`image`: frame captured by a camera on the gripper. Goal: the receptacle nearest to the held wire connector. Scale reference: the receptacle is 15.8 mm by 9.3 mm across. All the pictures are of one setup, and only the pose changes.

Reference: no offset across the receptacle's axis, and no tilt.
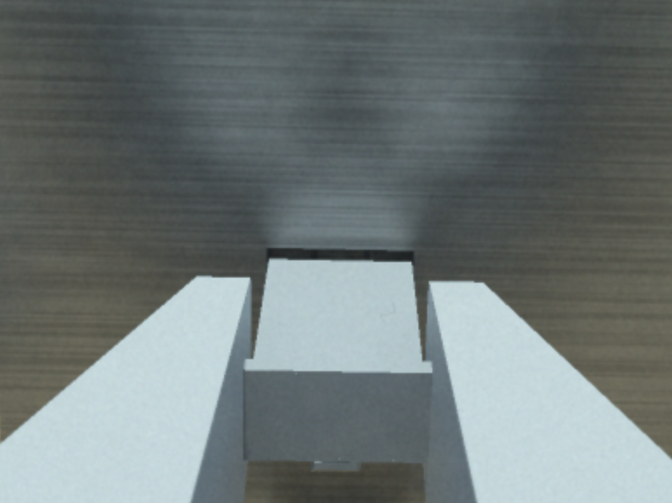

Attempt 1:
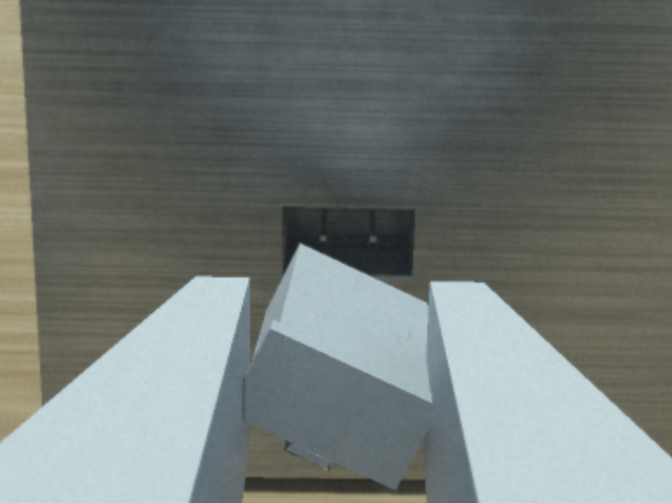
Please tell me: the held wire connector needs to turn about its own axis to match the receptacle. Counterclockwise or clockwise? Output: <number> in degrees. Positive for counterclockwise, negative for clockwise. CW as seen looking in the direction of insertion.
24
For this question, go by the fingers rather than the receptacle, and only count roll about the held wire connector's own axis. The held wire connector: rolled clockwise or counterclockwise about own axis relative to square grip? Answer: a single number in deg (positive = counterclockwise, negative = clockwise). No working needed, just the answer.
-24
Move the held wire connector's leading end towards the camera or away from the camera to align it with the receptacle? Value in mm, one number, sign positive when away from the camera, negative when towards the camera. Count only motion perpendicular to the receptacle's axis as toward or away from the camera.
0.1
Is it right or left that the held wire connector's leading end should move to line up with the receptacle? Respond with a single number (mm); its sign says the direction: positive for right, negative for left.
0.1
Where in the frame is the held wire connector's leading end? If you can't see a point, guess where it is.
(346, 306)
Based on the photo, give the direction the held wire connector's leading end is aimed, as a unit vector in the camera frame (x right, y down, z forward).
[0.02, -0.22, 0.97]
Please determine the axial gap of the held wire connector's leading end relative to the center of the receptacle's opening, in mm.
16.9 mm

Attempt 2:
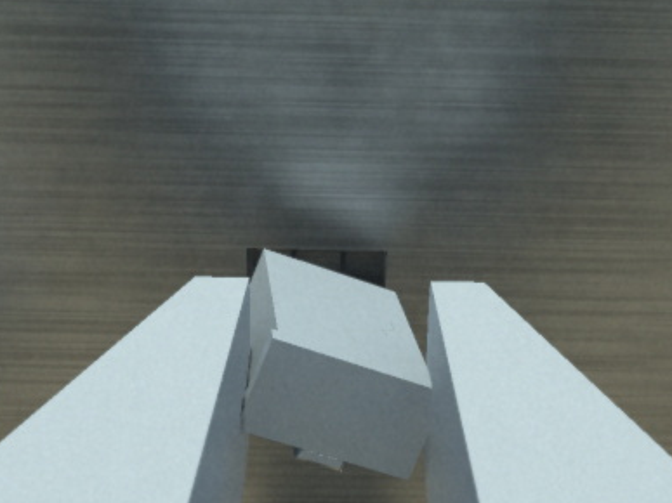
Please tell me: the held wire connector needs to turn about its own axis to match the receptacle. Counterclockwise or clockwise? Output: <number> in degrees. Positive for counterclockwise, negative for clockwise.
21
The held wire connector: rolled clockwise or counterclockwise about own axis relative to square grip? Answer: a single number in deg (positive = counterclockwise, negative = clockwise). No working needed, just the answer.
-20
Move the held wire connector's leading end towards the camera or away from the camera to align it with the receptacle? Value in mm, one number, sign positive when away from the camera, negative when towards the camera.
2.0
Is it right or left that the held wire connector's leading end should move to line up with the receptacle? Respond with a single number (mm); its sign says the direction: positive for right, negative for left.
0.0
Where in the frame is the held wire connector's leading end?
(315, 305)
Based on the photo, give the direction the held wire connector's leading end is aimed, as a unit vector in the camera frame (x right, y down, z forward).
[-0.15, -0.23, 0.96]
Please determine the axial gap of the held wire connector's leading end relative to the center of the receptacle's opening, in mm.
8.7 mm

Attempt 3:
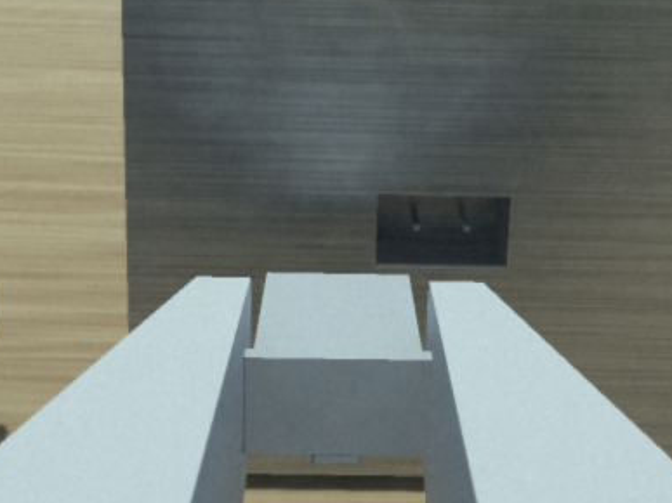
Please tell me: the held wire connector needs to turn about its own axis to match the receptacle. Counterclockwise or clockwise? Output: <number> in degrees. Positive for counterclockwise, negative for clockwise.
0
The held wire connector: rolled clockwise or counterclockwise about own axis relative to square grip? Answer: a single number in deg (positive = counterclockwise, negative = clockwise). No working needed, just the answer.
0
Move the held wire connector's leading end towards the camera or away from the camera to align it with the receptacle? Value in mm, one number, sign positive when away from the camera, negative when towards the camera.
-1.6
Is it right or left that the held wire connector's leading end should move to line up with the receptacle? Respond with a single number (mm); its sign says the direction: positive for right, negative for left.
12.7
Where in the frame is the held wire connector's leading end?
(337, 310)
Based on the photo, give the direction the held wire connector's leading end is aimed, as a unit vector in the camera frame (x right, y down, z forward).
[-0.03, -0.19, 0.98]
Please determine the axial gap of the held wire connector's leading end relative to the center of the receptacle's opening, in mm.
16.3 mm

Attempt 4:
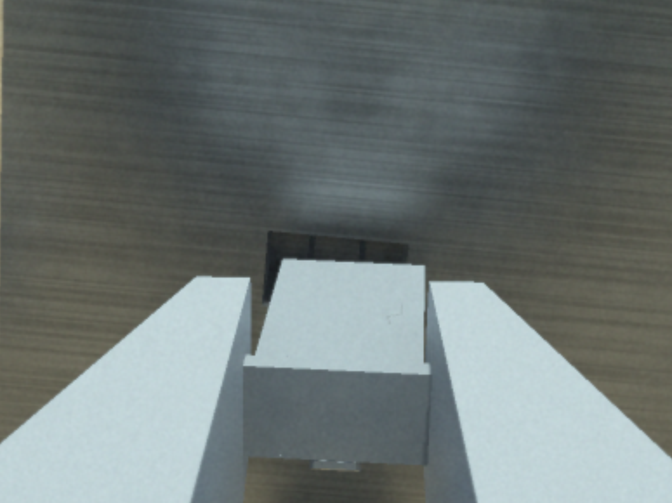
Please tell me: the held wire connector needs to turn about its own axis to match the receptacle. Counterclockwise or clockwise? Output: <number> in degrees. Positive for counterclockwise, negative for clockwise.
-4
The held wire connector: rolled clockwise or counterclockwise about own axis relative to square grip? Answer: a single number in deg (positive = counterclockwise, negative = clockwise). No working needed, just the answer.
0
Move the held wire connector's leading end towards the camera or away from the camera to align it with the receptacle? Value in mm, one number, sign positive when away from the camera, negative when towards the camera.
0.8
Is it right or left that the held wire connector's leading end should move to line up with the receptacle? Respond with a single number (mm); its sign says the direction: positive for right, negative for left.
-2.1
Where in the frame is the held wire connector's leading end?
(352, 297)
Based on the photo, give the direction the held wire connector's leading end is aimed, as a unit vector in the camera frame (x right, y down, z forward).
[0.04, -0.28, 0.96]
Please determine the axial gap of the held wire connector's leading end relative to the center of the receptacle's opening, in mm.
7.1 mm
